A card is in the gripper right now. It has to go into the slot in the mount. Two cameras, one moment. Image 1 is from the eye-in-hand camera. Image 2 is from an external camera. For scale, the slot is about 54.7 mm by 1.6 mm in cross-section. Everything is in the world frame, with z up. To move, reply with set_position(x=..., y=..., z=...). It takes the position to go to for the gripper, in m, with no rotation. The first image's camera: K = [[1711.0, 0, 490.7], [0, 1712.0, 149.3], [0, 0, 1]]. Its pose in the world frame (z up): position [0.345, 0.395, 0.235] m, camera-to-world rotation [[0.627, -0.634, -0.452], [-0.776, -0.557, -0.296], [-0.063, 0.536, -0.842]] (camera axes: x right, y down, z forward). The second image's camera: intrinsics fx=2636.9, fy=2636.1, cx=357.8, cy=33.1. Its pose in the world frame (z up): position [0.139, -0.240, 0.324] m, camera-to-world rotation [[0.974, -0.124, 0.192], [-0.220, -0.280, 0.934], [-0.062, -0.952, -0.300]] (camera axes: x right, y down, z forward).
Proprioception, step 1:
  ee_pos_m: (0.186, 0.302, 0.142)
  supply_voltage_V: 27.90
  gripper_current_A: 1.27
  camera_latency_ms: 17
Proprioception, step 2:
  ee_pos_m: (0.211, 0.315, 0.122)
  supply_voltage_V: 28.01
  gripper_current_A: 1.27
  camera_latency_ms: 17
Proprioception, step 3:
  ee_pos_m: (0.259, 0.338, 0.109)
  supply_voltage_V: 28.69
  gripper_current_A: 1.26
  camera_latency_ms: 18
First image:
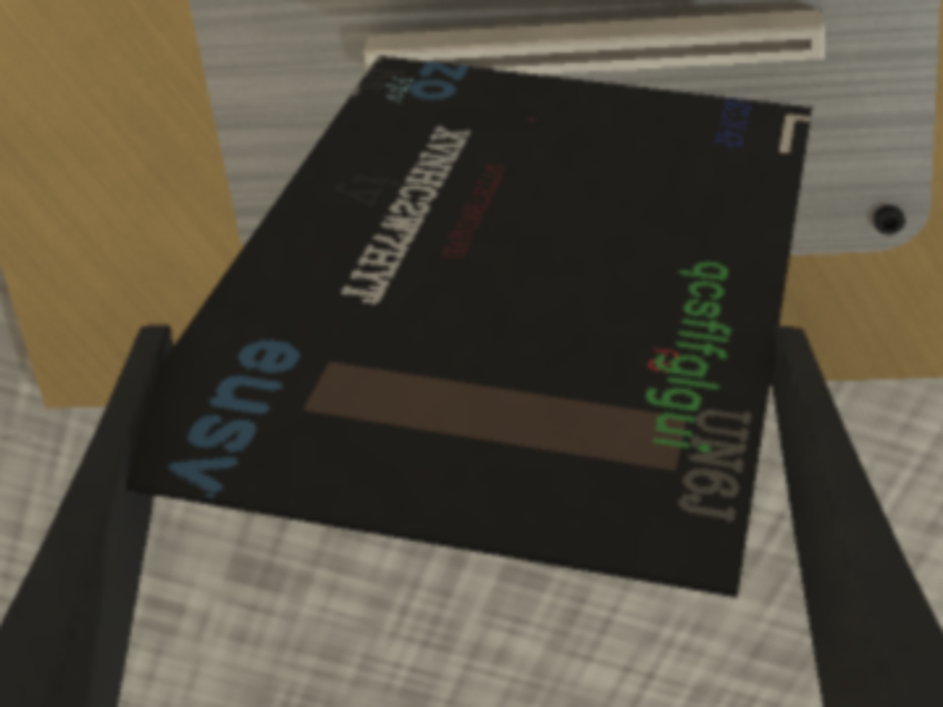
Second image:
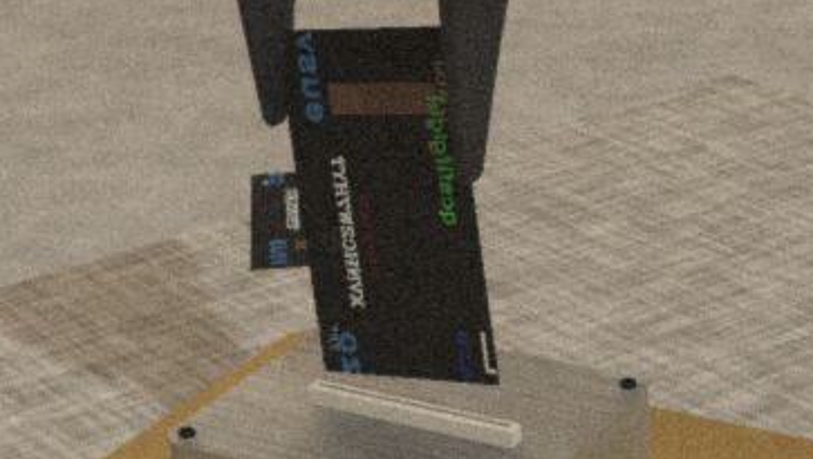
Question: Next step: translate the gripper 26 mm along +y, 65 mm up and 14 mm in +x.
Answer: set_position(x=0.273, y=0.364, z=0.174)
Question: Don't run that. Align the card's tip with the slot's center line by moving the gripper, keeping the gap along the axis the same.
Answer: set_position(x=0.259, y=0.338, z=0.109)
